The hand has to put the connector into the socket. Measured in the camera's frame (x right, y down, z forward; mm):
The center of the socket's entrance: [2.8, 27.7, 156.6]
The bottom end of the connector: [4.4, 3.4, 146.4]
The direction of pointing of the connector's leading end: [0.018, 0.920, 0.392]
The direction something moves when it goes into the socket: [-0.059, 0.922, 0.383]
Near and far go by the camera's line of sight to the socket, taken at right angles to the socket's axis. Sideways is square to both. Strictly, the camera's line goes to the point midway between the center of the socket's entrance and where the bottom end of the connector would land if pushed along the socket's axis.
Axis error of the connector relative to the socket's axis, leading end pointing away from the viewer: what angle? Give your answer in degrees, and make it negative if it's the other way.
1
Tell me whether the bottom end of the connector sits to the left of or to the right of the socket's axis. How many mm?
0.0 mm
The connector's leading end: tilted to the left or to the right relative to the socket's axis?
right
